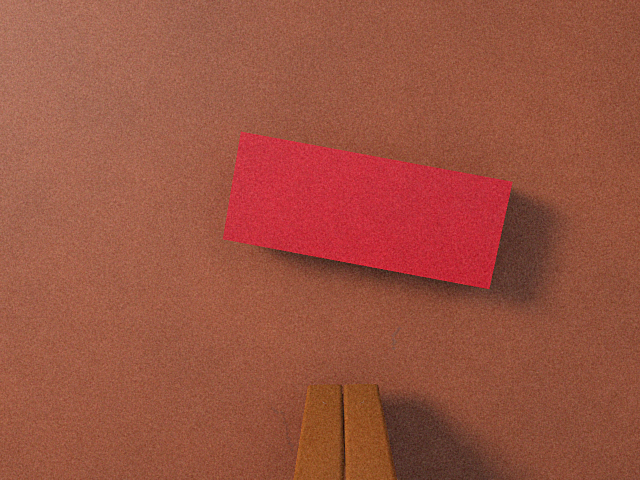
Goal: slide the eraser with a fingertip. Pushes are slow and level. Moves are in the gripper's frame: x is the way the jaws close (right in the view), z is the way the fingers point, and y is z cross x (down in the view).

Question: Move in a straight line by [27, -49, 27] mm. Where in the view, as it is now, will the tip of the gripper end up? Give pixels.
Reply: [461, 162]

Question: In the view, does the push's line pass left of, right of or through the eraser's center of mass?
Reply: Right of it

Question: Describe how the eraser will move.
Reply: It slides, and turns counterclockwise by about 50° (seen from above).
